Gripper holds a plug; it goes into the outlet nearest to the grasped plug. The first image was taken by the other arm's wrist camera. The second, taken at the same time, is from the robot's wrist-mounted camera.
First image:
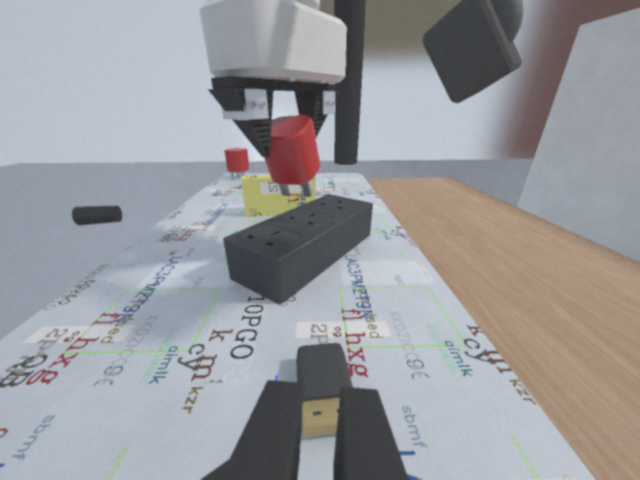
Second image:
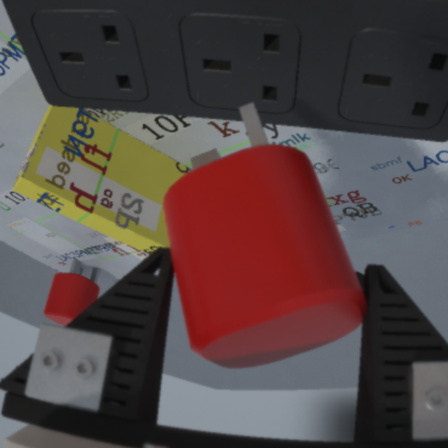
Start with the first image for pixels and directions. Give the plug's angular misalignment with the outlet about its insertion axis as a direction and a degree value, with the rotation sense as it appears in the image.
anticlockwise 16.1 deg
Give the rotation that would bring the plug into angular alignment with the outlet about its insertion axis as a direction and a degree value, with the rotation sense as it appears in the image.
clockwise 16.1 deg
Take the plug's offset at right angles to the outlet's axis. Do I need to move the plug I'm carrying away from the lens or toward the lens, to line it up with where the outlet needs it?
I need to move it toward the lens.
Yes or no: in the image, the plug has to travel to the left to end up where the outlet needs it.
No
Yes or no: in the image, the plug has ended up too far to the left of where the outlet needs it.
Yes
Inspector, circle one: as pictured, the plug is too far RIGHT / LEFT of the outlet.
Left
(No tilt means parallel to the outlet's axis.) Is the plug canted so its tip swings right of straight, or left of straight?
Right
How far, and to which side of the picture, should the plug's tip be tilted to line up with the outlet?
11.3° to the left
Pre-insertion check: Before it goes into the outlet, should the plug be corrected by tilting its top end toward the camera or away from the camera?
Its top end should be tilted 18.5° away from the camera.
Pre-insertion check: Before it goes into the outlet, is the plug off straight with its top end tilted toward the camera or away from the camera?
Its top end is tilted 18.5° toward the camera.
